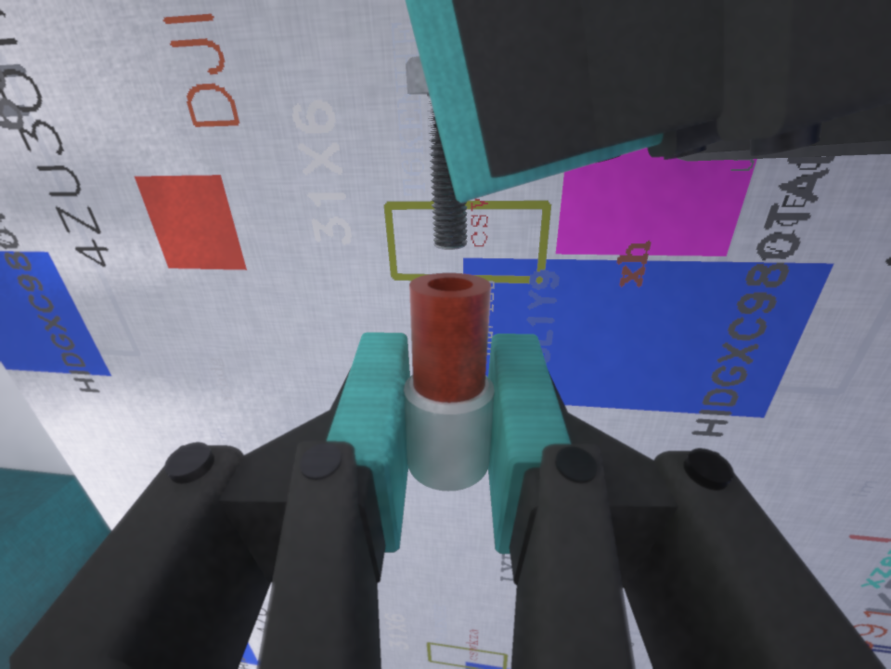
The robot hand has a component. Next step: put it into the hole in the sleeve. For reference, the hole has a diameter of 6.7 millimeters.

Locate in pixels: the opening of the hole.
[450, 283]

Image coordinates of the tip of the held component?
[450, 245]

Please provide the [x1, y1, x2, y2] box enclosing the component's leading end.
[434, 240, 466, 250]

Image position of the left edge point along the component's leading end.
[433, 245]

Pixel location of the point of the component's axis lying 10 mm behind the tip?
[449, 184]

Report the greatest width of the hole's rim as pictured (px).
46 px

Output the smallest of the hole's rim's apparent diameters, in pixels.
14 px

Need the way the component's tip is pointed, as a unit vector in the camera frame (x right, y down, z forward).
[0.03, 0.86, 0.51]

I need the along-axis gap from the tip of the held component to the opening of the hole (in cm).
0.3 cm

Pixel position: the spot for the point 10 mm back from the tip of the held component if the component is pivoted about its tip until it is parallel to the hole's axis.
[451, 183]

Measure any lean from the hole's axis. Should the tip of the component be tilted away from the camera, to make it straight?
No

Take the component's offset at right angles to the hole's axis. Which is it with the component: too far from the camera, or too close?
Too far from the camera, 13 mm.

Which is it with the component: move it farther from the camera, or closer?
Move it closer to the camera, 13 mm.

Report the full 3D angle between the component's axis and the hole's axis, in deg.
6 deg
